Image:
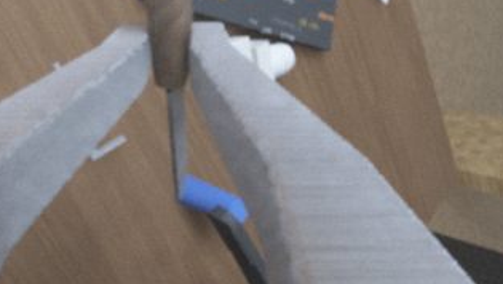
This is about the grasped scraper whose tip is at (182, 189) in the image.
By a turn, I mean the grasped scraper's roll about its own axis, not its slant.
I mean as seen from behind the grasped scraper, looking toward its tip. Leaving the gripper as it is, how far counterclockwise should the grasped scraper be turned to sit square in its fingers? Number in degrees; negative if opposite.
11

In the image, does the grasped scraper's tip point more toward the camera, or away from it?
away
